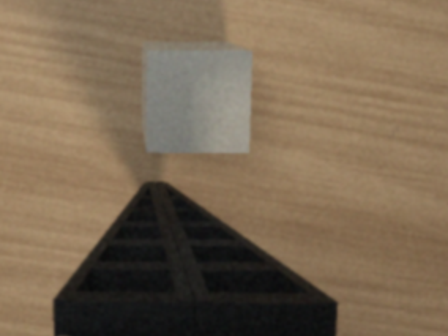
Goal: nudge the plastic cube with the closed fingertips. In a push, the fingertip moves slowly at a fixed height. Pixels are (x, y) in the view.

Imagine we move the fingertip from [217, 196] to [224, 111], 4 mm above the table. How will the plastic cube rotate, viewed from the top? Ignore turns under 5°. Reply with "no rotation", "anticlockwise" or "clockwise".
anticlockwise
